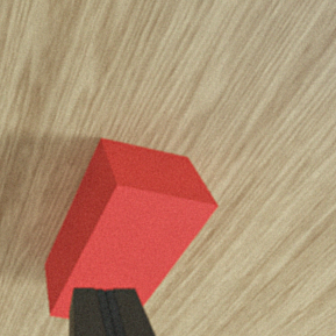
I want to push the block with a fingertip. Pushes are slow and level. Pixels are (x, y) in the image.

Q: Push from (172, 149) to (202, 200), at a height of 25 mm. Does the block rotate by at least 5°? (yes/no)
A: yes
